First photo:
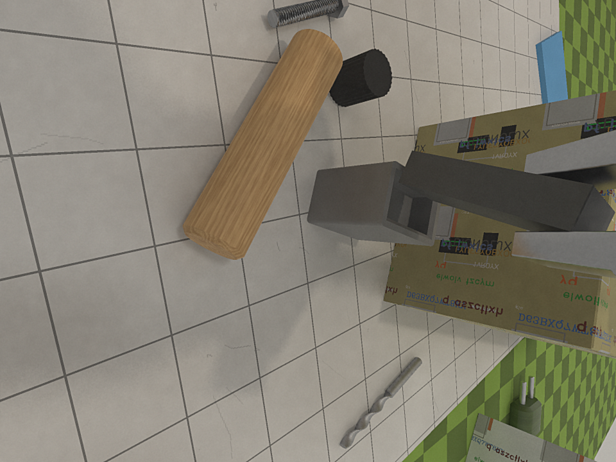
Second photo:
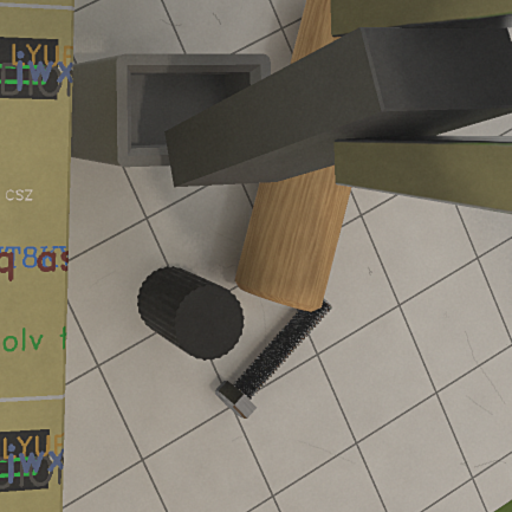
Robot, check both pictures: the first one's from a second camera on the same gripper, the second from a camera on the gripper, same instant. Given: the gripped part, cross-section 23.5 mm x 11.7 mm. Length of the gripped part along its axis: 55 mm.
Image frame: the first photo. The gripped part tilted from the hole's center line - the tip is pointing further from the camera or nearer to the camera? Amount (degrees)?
Further, 6°
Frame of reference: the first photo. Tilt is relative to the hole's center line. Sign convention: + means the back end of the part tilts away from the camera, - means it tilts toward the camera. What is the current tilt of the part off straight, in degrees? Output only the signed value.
-6
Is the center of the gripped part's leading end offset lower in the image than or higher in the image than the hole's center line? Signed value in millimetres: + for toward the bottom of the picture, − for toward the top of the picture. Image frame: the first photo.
-10.6
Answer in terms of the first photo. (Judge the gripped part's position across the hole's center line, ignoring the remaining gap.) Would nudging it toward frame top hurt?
Yes
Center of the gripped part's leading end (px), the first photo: [423, 177]
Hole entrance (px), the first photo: [414, 206]
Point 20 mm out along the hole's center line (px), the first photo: [467, 206]
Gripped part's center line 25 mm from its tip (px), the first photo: [486, 193]
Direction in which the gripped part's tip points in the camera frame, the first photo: [-0.56, -0.31, 0.77]
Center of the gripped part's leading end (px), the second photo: [220, 157]
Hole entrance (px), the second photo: [195, 109]
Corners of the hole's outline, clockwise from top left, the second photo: [133, 72], [254, 71], [255, 145], [134, 148]
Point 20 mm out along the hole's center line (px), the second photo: [253, 109]
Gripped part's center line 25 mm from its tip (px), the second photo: [300, 125]
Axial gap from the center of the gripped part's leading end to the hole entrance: 3.5 mm
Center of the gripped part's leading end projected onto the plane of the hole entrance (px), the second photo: [210, 156]
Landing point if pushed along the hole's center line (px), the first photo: [414, 177]
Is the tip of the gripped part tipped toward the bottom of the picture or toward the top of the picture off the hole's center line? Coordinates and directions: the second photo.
Down
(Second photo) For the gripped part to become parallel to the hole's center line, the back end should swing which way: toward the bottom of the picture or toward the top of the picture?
Down
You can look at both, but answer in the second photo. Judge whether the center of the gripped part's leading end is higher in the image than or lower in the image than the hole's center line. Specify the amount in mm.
Lower, 9.8 mm
